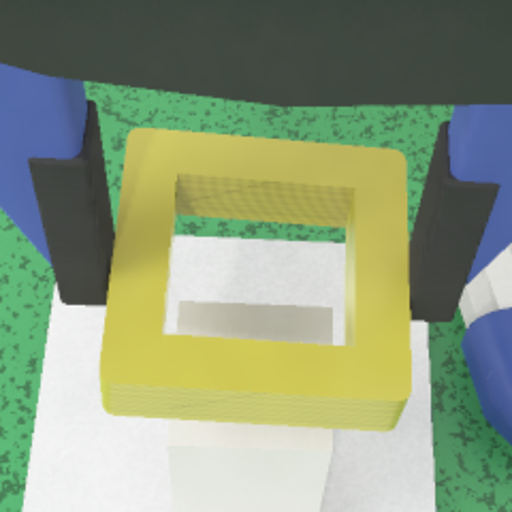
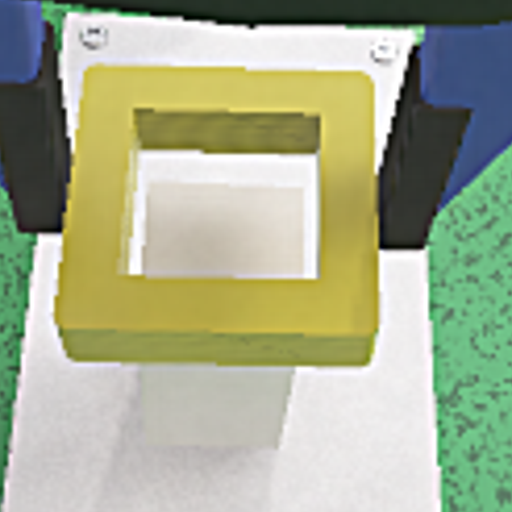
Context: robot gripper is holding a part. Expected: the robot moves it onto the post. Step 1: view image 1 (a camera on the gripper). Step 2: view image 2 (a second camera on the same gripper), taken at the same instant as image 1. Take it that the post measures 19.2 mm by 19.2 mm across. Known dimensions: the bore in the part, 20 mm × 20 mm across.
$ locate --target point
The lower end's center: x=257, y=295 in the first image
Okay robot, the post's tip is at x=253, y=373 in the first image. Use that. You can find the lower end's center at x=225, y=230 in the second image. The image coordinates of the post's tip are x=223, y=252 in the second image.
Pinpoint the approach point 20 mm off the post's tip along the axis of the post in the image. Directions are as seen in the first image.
x=257, y=292
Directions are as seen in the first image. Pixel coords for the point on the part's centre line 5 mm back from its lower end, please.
x=261, y=272
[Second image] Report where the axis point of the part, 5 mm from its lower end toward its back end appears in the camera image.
x=224, y=207
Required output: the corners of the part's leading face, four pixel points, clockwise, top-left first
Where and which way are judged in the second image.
x=92, y=107, x=367, y=114, x=373, y=369, x=62, y=363
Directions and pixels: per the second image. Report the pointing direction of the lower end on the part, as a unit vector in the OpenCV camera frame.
[-0.04, 0.52, 0.85]
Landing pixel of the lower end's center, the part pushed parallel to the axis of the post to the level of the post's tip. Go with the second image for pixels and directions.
x=221, y=282
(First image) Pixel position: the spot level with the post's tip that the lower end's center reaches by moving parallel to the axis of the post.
x=254, y=344
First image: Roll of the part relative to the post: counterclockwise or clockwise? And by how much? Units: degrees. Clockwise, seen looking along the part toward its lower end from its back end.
0°
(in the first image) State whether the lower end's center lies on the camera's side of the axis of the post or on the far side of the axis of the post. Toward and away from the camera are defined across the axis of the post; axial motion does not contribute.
far side
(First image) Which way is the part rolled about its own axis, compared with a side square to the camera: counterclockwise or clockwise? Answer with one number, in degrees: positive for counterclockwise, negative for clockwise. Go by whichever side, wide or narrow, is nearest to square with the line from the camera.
5
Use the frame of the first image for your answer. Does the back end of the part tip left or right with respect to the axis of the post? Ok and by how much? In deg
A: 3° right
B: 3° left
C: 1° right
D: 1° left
A
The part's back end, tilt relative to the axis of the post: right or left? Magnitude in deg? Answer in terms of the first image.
right, 3°
